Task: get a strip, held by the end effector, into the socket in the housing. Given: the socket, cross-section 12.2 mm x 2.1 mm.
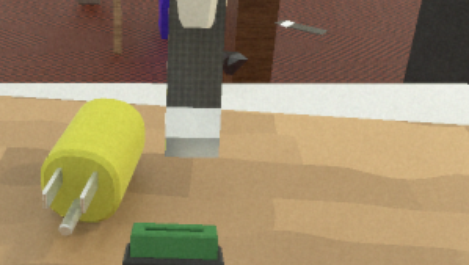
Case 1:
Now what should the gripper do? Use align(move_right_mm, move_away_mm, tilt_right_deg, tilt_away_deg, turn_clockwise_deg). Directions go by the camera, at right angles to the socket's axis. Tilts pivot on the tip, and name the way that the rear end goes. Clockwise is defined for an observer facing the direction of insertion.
align(-3.0, 2.8, 0, 0, 5)
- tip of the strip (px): (191, 156)
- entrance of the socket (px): (174, 229)
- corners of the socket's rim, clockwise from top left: (146, 226), (203, 228), (203, 231), (145, 229)
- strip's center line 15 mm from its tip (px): (194, 82)
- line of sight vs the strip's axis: 78°
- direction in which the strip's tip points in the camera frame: [-0.03, 0.97, 0.24]
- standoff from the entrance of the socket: 16.4 mm
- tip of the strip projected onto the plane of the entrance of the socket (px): (188, 233)
